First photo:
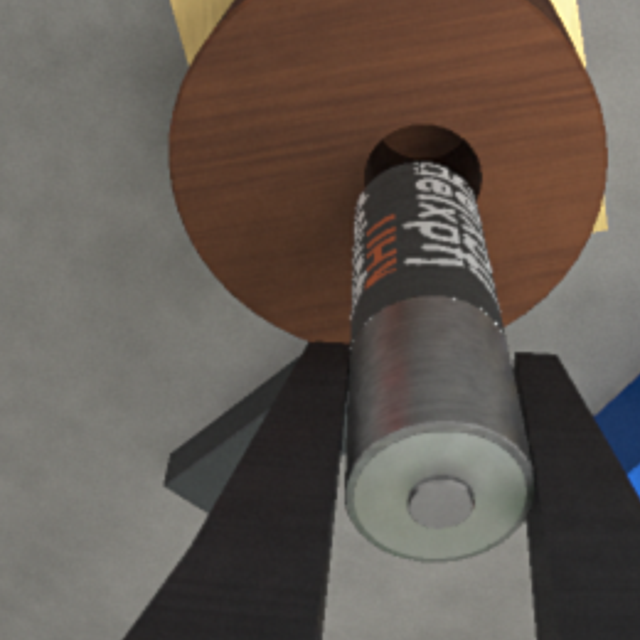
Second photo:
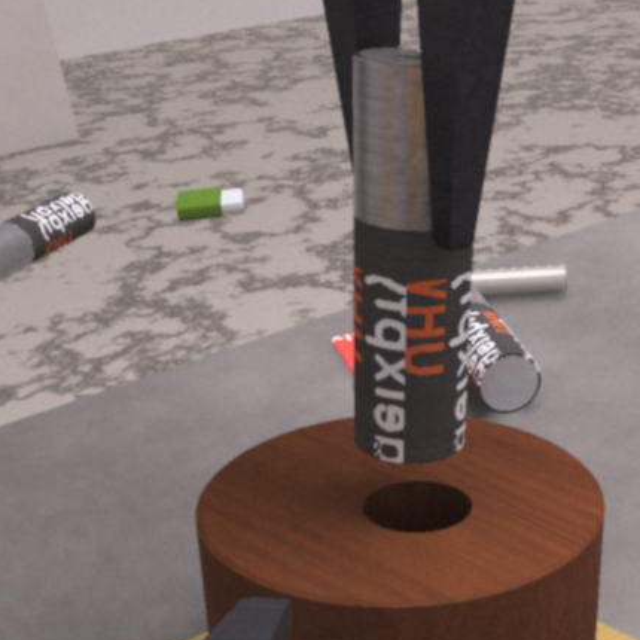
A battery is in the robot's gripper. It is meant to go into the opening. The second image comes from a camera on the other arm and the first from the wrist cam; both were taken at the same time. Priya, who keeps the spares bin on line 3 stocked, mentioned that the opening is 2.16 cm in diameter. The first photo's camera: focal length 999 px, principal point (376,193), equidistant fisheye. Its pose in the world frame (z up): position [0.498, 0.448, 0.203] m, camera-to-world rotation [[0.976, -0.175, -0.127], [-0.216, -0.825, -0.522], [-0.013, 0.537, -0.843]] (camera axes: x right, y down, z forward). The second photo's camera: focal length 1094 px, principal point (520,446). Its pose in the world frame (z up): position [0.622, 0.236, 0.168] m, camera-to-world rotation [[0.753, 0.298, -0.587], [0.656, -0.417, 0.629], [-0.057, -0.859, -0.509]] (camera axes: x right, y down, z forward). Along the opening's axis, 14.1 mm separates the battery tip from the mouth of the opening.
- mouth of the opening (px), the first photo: (423,179)
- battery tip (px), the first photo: (416,219)
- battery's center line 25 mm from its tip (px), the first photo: (423,293)
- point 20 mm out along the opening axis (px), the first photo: (423,229)
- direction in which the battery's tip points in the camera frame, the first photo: [0.00, -0.41, 0.91]
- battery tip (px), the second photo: (409,439)
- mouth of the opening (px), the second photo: (417,505)
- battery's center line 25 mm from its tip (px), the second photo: (412,316)
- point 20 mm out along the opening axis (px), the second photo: (416,412)
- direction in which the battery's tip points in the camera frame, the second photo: [-0.07, 0.89, 0.45]
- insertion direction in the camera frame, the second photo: [-0.03, 0.90, 0.43]
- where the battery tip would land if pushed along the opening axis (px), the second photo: (410,505)
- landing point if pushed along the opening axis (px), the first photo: (417,184)
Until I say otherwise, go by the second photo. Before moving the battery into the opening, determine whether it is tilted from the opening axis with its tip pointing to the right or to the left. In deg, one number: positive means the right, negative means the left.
-2
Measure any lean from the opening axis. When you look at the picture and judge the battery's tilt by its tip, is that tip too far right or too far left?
The tip is too far left.
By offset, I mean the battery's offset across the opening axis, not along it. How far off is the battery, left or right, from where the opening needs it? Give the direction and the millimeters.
1.4 mm left
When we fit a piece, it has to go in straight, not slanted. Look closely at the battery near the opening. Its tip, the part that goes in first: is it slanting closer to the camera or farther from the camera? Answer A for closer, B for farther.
B
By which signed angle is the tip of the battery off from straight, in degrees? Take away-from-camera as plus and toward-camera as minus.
+2°
